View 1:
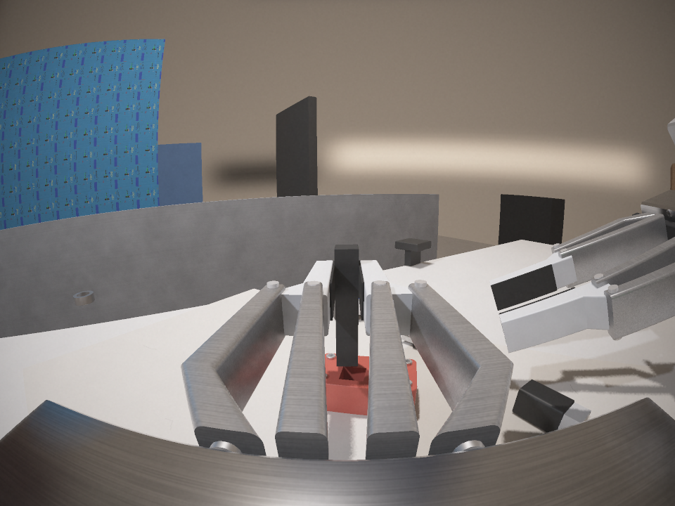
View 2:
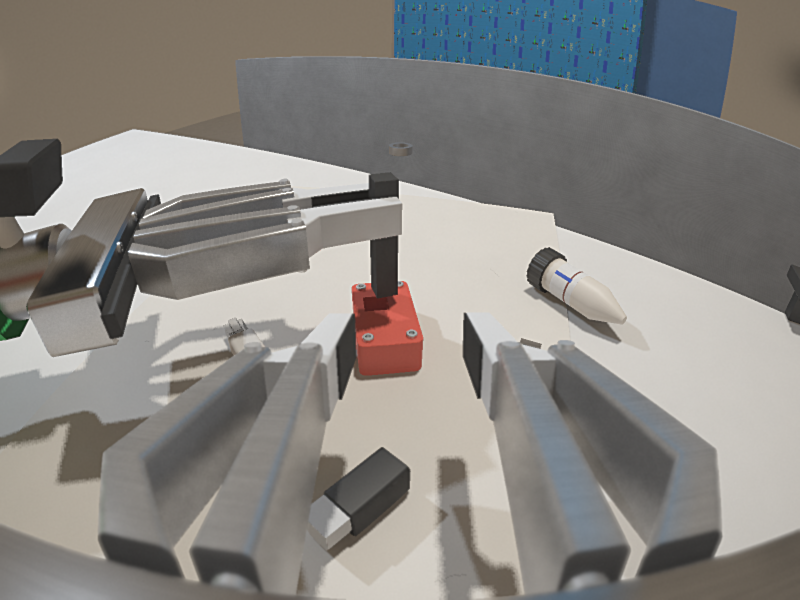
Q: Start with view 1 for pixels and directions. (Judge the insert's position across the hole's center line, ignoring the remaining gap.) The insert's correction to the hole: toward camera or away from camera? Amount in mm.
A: Toward camera, 5.7 mm.
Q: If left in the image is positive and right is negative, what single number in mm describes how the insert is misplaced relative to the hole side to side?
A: +3.2 mm
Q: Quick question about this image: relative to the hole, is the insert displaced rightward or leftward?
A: It's displaced leftward.
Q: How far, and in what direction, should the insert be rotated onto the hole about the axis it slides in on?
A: 11 degrees clockwise
